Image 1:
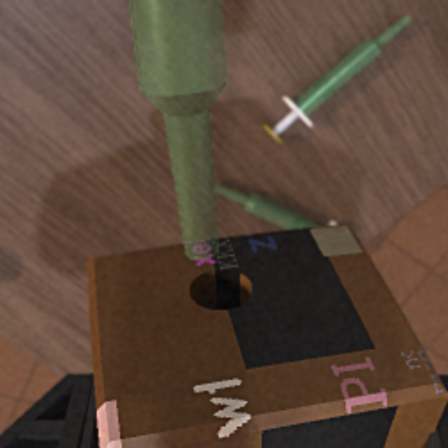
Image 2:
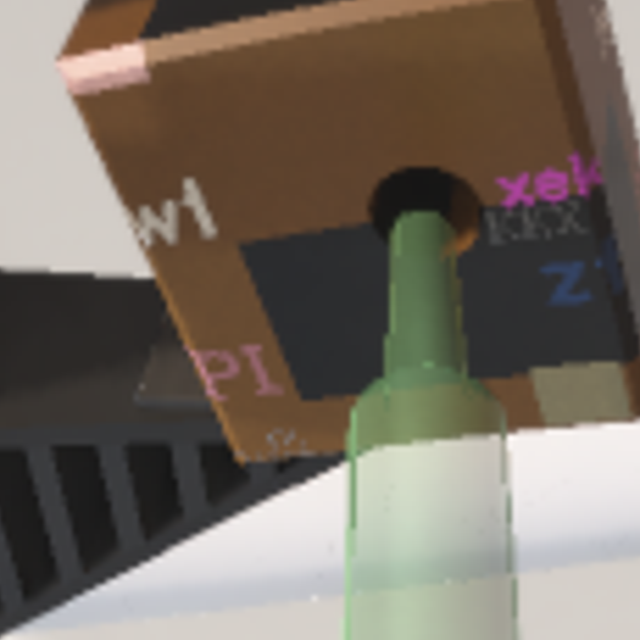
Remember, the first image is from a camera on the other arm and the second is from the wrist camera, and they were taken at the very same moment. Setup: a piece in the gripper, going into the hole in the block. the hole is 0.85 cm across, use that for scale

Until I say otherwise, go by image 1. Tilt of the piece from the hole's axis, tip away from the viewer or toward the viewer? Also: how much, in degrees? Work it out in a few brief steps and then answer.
If it were straight, the piece would be seen about 53° from end-on
It's seen about 61° from end-on
Its tail end leans 61 - 53 = 8° away from the viewer, so its tip points toward the viewer
Answer: toward, 8°

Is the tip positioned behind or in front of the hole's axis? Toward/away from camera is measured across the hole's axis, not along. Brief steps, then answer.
Image 1: tip at (202, 252), hole at (220, 289)
Image 2: tip at (423, 235), hole at (426, 213)
Let g be the gap along the axis, d the offset away from image 1's camera, and s the offset to the right in image 1
s ≈ -2.2 mm
In image 1 it looks 4.8 mm out along the axis: 0.76 g + 0.65 d + 0.01 s = 4.8
In image 2 it looks 0.1 mm across the axis (right is positive): 0.97 d + 0.26 s = 0.1
Solving: g = 5.8 mm, d = 0.7 mm
Answer: behind

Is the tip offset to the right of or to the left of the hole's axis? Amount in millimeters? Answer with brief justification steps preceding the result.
Tip at (202, 252), hole at (220, 289)
Gap along the axis ≈ 5.8 mm
Pushed straight in, it lands at (204, 286)
Its miss has a component of 16.4 px to the left
Scale that way ≈ 7.53 px/mm
Offset = 16.4 / 7.53 = 2.2 mm
Answer: left, 2.2 mm

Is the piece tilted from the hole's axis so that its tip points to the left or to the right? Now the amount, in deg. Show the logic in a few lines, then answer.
Tip at (202, 252)
30 mm back along its center line: (176, 15)
If it were straight, that would be at (190, 20)
The difference has a component of 14.9 px to the left
At about 9.93 px/mm, that's 14.9 / 9.93 = 1.5 mm
Its tail end leans asin(1.5 / 30) = 3° that way, so its tip points to the right
Answer: right, 3°
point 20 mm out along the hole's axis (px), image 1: (216, 155)
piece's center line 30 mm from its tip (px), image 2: (429, 517)
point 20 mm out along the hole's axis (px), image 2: (391, 390)
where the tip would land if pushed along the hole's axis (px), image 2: (432, 189)

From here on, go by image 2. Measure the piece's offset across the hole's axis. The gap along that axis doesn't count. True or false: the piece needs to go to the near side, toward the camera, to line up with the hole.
False

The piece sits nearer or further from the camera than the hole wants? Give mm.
Nearer, 2.3 mm.
